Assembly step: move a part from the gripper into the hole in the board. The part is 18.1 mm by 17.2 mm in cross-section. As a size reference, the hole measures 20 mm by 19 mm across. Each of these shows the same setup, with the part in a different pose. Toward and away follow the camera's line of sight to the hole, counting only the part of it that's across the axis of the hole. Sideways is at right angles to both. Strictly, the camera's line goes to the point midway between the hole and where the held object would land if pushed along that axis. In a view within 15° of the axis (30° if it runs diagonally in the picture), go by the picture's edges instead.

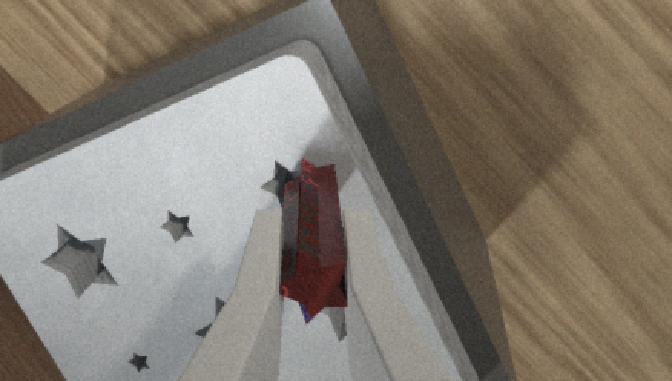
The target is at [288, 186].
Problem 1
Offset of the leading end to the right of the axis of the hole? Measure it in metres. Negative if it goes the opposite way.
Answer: 0.0073

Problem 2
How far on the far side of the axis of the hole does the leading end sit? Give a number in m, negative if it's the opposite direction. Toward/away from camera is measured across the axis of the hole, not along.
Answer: -0.0066

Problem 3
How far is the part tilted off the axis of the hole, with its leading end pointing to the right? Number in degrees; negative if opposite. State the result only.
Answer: -8
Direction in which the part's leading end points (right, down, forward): [0.00, -0.17, 0.98]

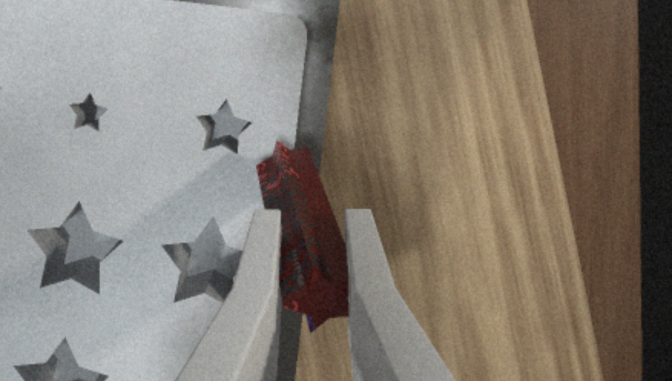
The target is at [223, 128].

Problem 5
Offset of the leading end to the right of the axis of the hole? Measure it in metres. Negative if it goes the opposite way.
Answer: 0.0216

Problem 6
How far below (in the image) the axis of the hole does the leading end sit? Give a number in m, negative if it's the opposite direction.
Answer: 0.0098

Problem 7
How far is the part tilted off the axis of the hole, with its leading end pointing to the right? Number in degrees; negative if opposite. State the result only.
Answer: -10
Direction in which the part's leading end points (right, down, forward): [-0.19, -0.35, 0.92]
